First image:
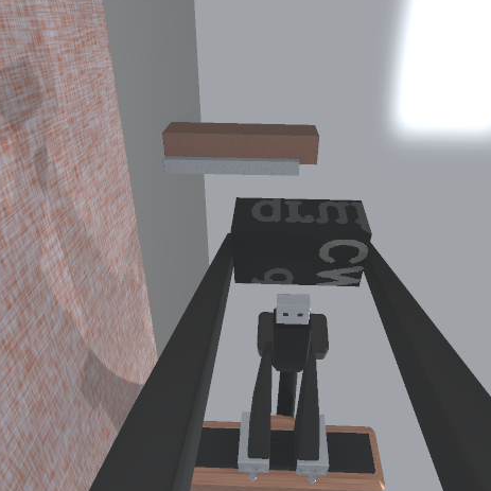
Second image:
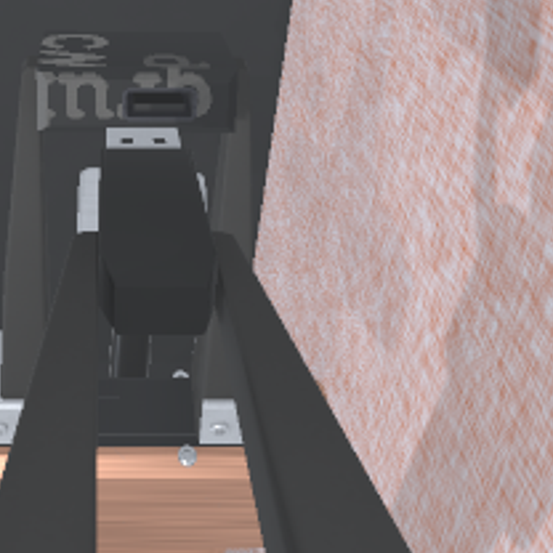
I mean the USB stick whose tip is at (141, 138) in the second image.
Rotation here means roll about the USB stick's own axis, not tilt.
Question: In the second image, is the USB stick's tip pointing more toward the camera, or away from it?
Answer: away
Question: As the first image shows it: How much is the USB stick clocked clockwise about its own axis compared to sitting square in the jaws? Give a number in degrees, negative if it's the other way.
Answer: 0.0
